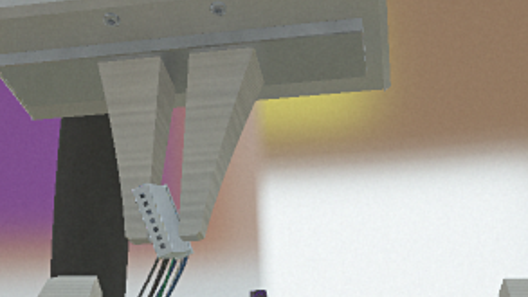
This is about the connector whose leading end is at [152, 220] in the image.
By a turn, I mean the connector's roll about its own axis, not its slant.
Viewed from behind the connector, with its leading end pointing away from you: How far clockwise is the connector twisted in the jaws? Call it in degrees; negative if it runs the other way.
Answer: +19
